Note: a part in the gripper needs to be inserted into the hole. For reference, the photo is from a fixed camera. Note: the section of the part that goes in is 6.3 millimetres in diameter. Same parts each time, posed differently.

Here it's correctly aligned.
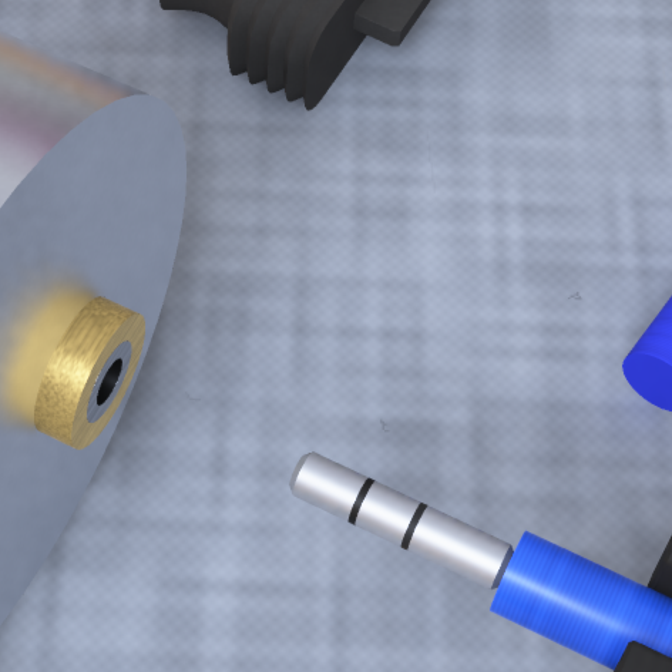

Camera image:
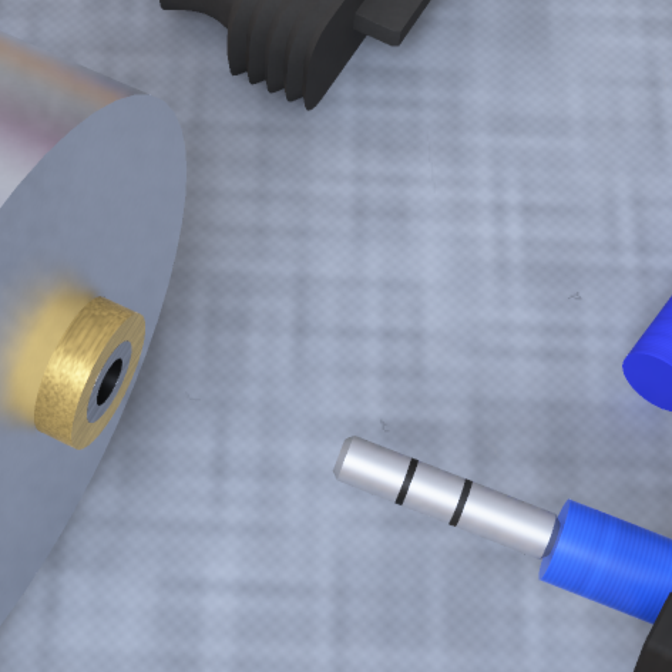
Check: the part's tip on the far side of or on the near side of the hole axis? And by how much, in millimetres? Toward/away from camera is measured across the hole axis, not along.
Far side, 1.9 mm
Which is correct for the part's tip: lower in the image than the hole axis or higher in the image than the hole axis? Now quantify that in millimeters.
Higher, 4.2 mm

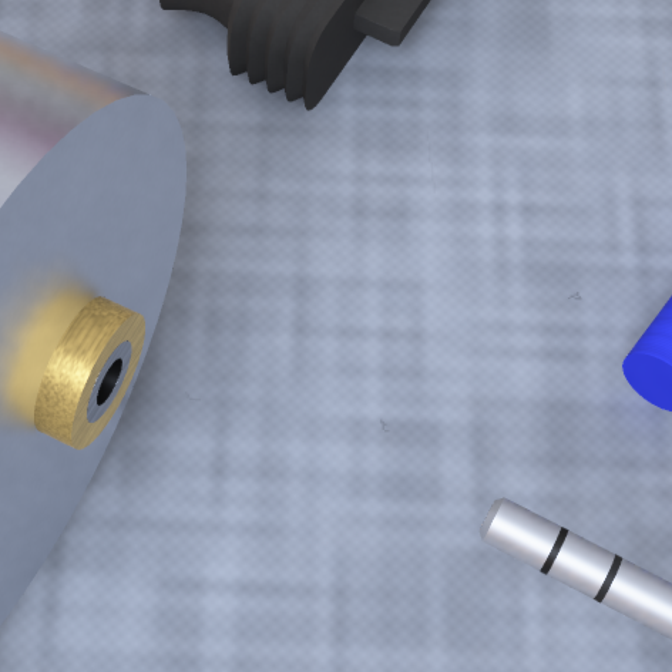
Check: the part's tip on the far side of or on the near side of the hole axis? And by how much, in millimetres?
Far side, 0.9 mm
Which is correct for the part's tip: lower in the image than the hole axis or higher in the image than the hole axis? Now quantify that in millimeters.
Higher, 5.1 mm

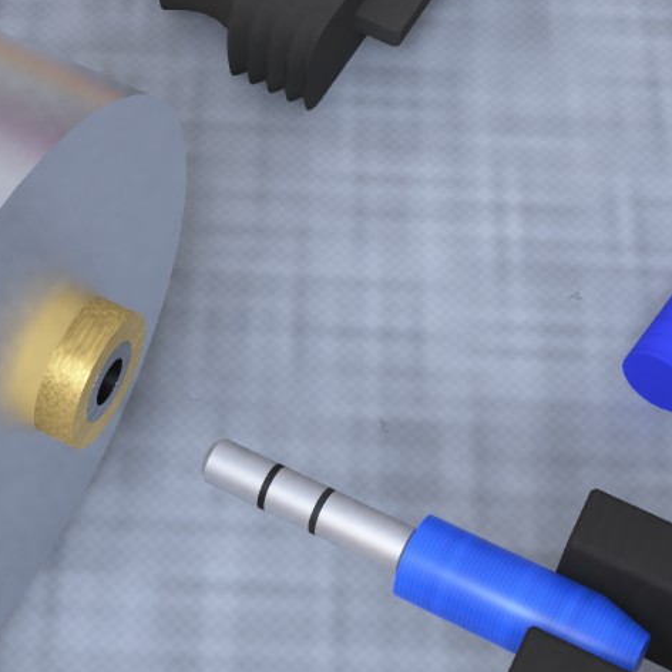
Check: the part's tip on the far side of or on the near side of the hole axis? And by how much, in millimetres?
Near side, 1.5 mm
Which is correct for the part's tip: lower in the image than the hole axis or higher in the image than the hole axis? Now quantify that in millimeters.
Lower, 3.3 mm

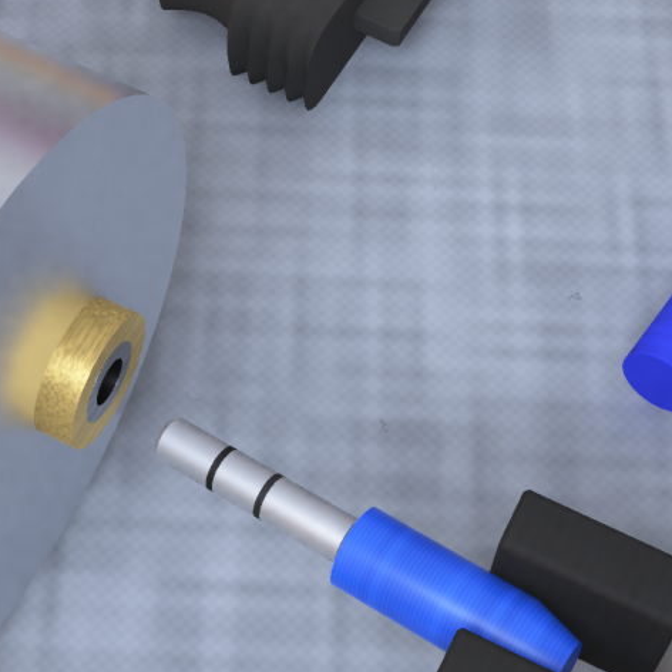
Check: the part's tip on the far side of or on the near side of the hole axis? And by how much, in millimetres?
Near side, 1.4 mm
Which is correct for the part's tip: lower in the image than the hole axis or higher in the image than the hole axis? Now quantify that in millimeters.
Lower, 3.3 mm

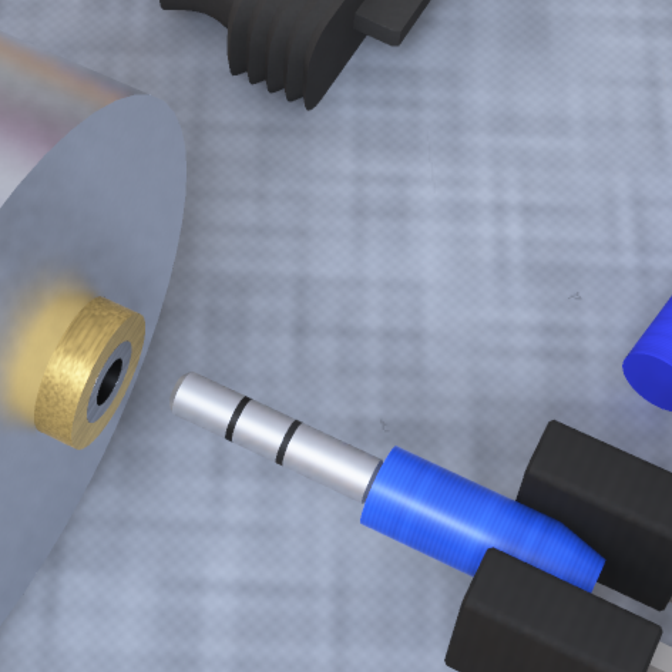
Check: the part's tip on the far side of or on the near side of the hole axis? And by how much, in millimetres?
Far side, 1.7 mm
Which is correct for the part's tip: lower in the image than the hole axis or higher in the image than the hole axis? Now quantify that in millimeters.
Higher, 2.9 mm

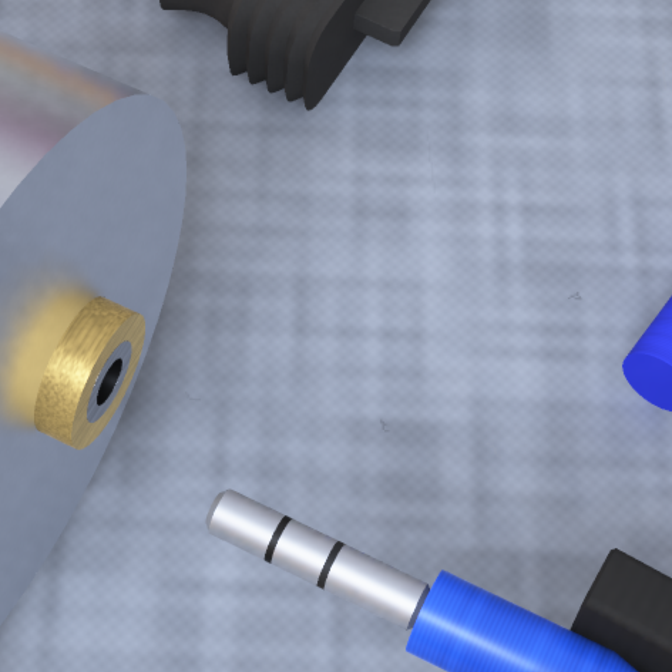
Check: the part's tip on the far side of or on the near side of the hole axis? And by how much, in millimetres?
Near side, 3.4 mm
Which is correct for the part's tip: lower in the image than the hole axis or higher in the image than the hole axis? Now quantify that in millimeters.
Lower, 9.0 mm

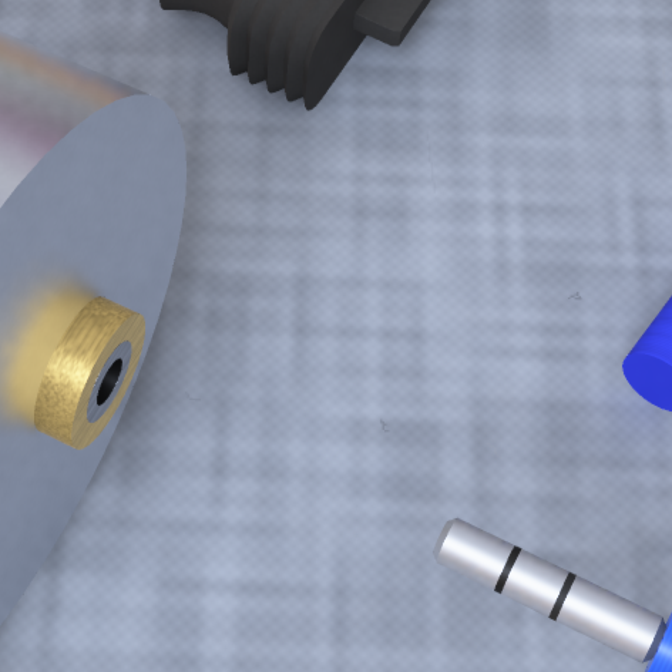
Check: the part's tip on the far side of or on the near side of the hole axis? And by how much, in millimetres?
Far side, 0.2 mm
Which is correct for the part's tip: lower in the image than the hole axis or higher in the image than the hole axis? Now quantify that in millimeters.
Higher, 0.2 mm
